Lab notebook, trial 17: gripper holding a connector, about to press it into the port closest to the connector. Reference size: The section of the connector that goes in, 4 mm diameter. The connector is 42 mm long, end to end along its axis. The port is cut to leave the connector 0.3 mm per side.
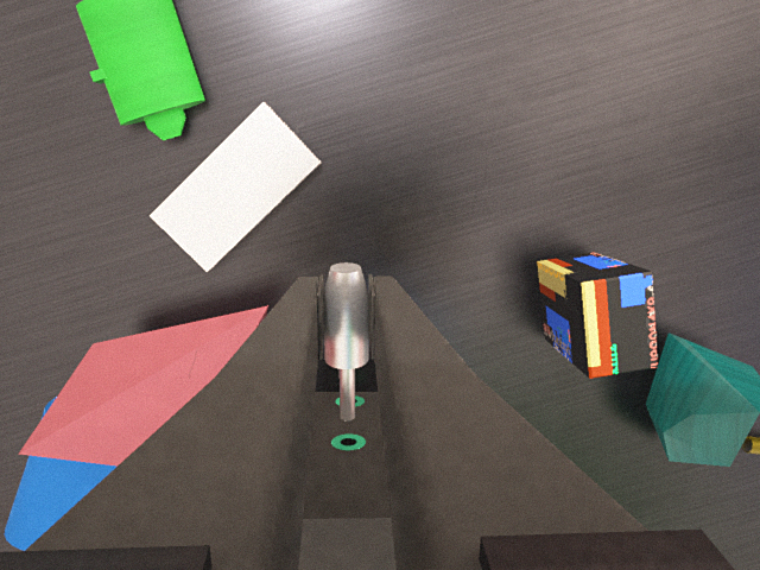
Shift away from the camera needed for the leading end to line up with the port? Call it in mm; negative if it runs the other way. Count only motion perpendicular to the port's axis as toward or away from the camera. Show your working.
Leading end at [347, 418], port at [348, 442]
Gap along the axis ≈ 9.0 mm
Pushed straight in, it lands at [347, 449]
Its miss has a component of 7.4 px toward the camera
Scale that way ≈ 1.78 px/mm
Offset = 7.4 / 1.78 = 4.2 mm
So: +4.2
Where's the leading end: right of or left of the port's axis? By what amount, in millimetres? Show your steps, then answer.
Leading end at [347, 418], port at [348, 442]
Gap along the axis ≈ 9.0 mm
Pushed straight in, it lands at [347, 449]
Its miss has a component of 0.8 px left
Scale that way ≈ 3.71 px/mm
Offset = 0.8 / 3.71 = 0.2 mm
So: left, 0.2 mm
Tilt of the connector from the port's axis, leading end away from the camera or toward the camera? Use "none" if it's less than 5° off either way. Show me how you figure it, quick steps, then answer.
If it were straight, the connector would be seen about 65° from end-on
It's seen about 54° from end-on
Its tail end leans 65 - 54 = 11° toward the camera, so its leading end points away from the camera
So: away
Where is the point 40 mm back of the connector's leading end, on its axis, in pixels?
[345, 276]
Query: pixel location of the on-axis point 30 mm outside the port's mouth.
[348, 336]
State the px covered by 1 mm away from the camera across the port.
1.7
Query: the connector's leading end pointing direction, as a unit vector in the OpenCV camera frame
[-0.01, 0.93, 0.38]
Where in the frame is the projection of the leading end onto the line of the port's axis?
[348, 411]
